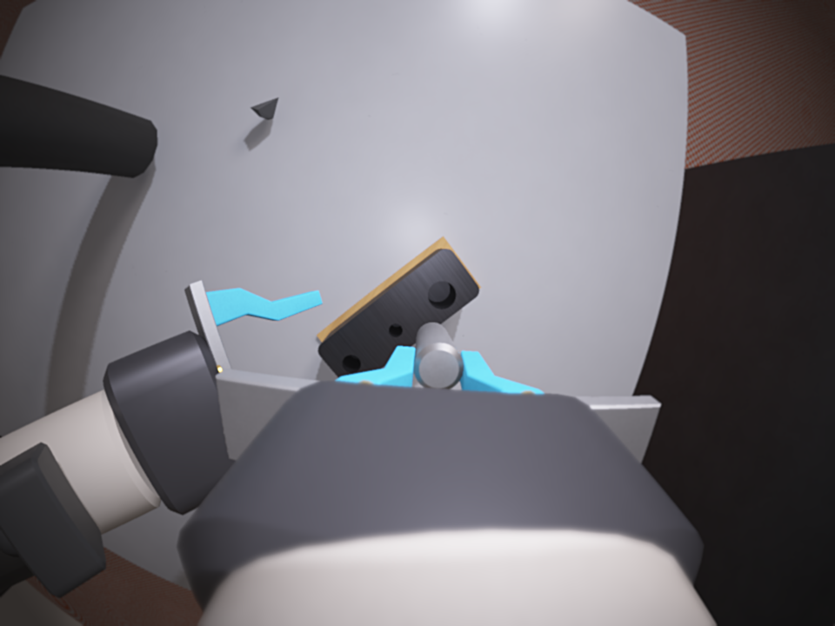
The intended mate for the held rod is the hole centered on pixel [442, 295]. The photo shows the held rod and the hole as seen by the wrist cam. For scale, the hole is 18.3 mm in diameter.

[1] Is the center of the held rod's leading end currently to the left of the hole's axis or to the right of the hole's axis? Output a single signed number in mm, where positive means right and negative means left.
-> -9.7

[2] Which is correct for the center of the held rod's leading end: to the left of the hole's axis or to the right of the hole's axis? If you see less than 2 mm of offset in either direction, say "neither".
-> Left

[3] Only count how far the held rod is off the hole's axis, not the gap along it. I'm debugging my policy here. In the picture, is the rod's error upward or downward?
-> Downward

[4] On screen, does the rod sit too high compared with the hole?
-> No

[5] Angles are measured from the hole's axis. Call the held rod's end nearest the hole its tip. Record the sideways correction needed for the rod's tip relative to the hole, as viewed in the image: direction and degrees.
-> Left, 3°

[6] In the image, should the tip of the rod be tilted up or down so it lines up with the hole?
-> up

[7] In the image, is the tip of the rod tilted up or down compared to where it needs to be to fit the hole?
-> down
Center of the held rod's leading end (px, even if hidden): [432, 337]
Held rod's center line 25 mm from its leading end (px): [433, 345]
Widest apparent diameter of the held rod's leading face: 25 px
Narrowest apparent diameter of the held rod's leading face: 24 px
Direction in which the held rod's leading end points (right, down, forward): [0.01, -0.07, 1.00]
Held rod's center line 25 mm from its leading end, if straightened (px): [436, 351]
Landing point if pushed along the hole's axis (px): [426, 320]
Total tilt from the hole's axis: 7 deg
